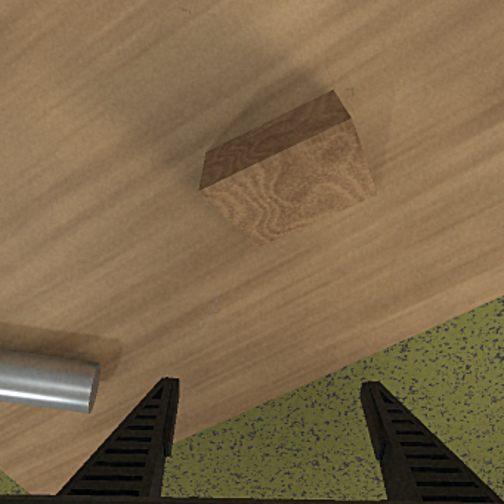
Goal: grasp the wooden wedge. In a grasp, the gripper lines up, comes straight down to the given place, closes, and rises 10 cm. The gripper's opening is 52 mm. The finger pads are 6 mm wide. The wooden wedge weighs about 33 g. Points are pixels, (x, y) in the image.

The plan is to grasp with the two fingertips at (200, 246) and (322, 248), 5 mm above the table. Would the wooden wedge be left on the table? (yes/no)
yes
